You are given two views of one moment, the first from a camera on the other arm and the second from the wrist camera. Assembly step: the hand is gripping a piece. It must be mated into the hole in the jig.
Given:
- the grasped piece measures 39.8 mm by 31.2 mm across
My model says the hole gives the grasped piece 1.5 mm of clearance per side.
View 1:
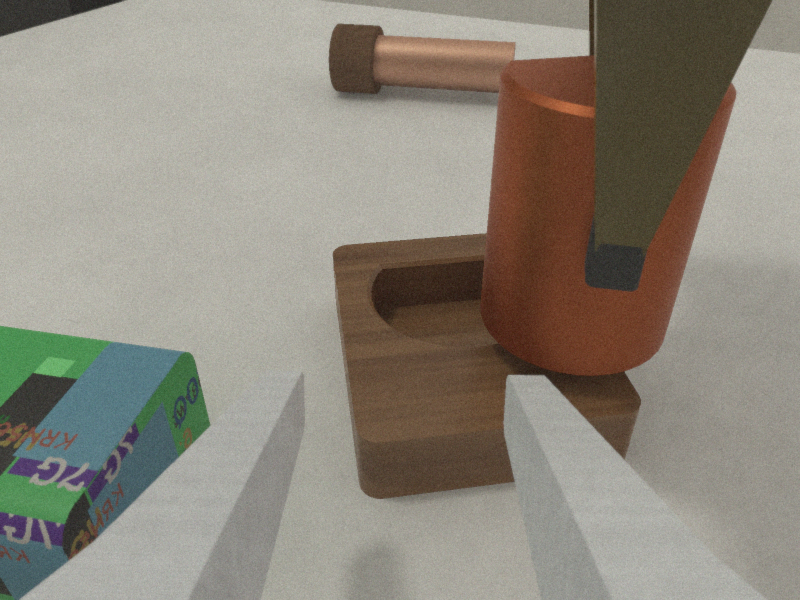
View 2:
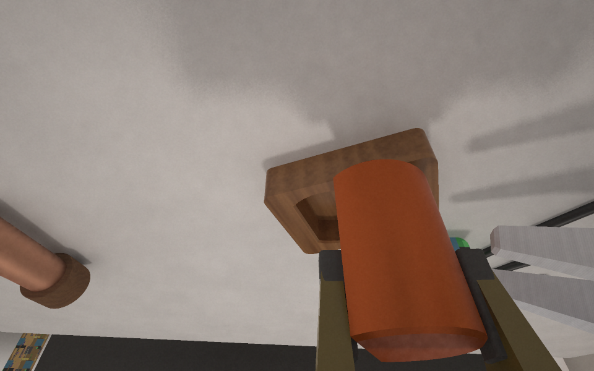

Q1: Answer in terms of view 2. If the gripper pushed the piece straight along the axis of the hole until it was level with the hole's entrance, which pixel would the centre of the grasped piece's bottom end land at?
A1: (371, 183)
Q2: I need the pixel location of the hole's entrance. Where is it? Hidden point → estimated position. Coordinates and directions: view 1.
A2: (457, 288)
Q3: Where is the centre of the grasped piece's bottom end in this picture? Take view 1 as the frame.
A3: (569, 318)
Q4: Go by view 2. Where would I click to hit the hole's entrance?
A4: (334, 220)
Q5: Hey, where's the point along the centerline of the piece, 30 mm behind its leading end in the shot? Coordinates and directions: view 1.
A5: (592, 197)
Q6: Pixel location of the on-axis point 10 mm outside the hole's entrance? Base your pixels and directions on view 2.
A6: (335, 239)
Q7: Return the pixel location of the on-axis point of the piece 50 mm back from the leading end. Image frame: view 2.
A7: (403, 332)
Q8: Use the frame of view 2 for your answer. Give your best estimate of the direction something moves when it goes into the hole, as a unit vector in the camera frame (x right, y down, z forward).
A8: [0.00, -0.77, 0.64]
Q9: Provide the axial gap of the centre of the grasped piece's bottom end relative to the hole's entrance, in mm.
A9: 4.6 mm
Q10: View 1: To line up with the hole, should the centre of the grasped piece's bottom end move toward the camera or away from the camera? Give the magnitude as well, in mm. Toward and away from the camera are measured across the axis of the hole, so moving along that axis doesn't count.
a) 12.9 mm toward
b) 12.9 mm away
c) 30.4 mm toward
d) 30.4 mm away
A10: b
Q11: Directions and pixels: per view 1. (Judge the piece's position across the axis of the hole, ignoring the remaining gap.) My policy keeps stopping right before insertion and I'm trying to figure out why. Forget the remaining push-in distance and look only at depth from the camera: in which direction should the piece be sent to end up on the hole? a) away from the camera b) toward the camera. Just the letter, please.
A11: a
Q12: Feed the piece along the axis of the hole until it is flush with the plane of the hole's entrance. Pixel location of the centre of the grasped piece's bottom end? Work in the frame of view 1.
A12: (566, 334)
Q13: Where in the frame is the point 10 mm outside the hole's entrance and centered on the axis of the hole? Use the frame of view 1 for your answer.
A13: (459, 254)
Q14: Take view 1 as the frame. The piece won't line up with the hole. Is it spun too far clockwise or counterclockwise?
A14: It's spun 2° too far counterclockwise.
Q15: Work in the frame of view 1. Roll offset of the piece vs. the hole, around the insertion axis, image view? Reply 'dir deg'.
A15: ccw 2
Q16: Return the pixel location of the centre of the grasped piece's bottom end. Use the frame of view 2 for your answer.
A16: (373, 192)
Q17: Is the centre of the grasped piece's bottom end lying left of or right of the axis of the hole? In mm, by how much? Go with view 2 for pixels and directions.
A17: Right, 18.2 mm
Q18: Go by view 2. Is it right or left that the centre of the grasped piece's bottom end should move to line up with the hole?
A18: Left
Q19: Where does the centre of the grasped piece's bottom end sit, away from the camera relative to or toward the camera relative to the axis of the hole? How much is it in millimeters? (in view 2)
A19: Toward, 23.4 mm
